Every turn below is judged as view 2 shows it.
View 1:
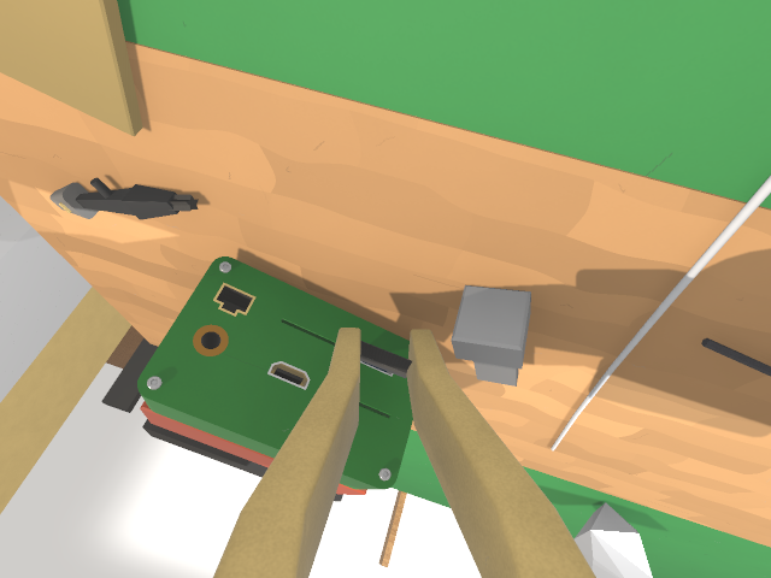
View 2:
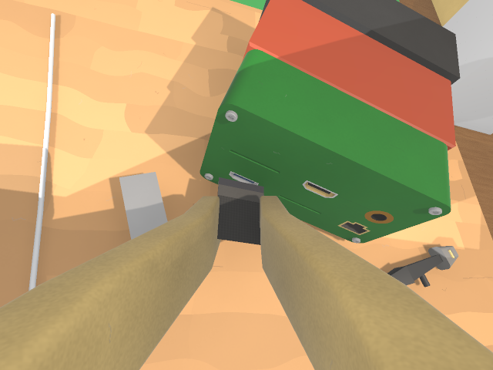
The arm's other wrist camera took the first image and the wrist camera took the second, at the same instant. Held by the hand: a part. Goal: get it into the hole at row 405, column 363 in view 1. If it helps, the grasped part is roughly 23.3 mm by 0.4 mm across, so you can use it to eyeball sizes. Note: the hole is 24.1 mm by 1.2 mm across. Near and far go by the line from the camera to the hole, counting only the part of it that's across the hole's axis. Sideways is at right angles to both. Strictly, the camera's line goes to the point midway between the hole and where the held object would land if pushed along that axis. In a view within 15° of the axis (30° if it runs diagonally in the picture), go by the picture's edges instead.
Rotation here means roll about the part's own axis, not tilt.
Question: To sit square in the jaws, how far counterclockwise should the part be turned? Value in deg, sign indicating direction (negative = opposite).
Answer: +21
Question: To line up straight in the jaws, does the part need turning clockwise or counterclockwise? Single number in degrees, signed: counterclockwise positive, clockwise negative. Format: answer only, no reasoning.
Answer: +21
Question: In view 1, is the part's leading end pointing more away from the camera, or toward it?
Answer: away
